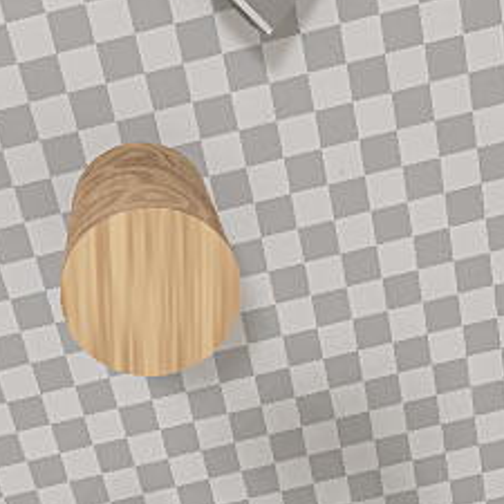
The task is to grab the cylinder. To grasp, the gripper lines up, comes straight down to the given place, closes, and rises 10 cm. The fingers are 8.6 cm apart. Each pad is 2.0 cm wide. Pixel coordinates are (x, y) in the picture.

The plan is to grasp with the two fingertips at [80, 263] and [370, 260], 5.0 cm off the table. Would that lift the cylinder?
No.
